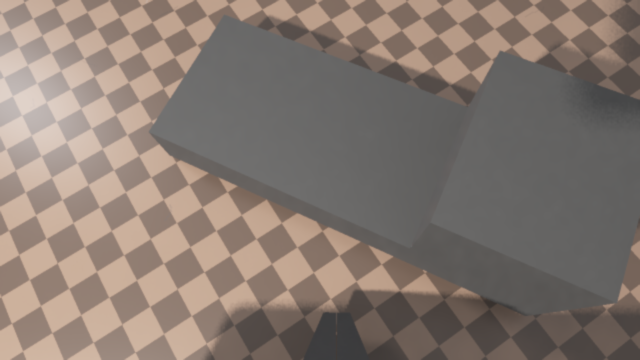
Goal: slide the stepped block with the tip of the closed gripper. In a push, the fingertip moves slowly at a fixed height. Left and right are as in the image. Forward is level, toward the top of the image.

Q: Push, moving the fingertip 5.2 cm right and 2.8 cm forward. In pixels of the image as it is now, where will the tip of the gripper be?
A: [519, 215]

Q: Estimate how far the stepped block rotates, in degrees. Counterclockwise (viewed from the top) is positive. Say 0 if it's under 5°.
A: 22

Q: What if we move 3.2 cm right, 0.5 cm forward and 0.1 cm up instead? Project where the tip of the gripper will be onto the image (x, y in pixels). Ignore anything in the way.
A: [457, 297]
